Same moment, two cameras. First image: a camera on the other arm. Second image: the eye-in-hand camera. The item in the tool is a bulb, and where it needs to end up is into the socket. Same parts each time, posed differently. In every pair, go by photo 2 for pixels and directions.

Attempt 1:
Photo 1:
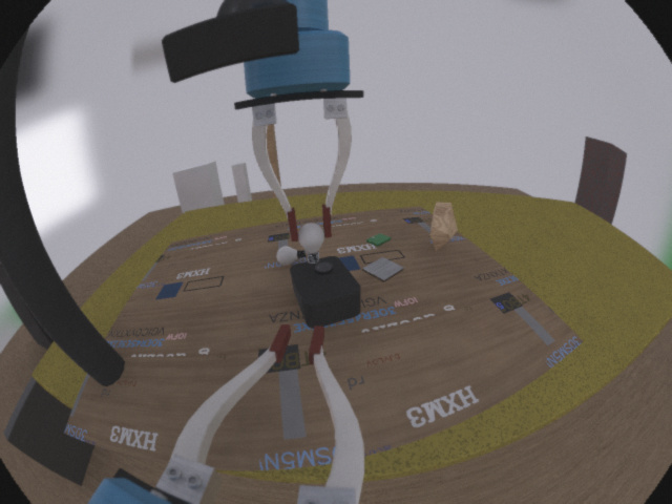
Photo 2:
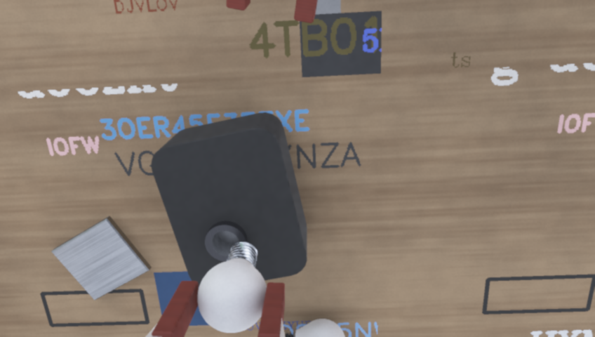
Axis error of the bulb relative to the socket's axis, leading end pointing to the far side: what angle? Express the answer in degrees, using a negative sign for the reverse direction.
-4.5

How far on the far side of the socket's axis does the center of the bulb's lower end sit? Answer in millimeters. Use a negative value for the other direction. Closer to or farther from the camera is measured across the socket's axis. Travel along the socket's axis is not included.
-3.2
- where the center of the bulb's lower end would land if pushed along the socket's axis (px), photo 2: x=246, y=243
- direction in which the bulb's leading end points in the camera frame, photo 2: [0.04, -0.41, 0.91]

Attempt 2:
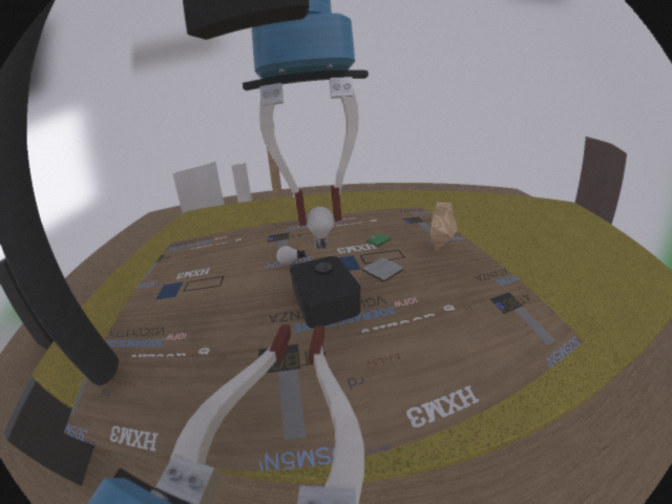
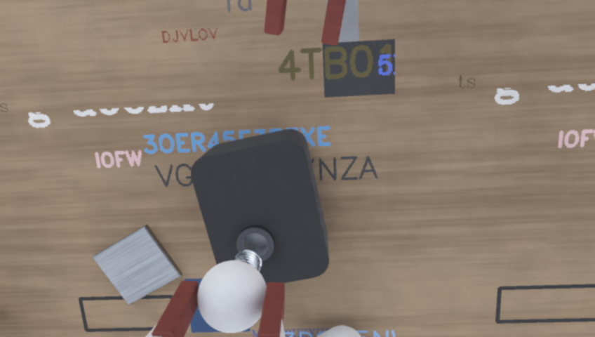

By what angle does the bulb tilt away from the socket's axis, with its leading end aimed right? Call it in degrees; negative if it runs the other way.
3.0

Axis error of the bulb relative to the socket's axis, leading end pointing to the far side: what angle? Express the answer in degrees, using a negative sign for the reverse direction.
-1.1

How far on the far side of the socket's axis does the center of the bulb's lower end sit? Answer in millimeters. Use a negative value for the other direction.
-3.9
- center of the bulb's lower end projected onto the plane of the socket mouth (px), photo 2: x=256, y=238
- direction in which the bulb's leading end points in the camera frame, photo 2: [0.10, -0.25, 0.96]
